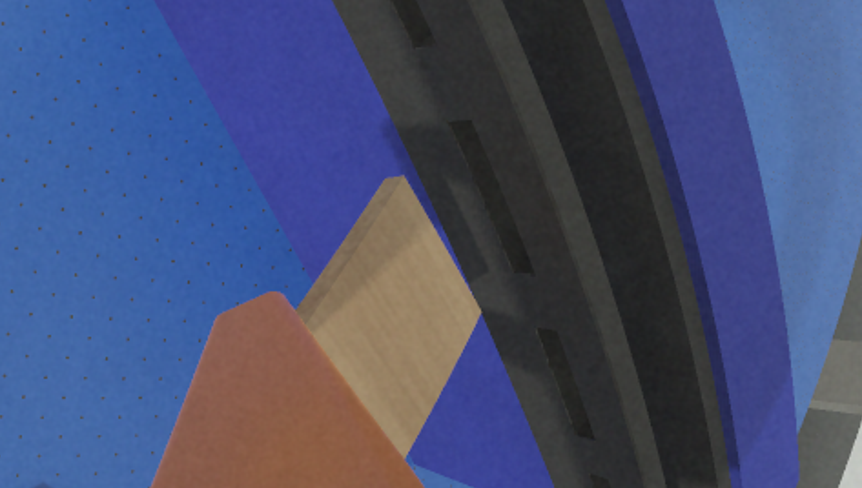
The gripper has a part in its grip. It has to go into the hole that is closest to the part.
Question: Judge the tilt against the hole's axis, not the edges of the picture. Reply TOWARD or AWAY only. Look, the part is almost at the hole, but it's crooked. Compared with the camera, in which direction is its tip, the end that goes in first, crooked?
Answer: AWAY
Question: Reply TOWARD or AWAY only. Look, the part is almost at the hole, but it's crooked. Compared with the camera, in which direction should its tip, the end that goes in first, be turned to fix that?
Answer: TOWARD
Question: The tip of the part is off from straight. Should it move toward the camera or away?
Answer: toward
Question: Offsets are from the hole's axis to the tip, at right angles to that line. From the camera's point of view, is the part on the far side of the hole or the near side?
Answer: The far side
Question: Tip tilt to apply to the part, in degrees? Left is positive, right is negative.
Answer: -11°
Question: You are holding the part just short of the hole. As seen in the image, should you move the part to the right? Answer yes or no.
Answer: Yes
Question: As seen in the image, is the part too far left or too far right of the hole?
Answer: Too far left
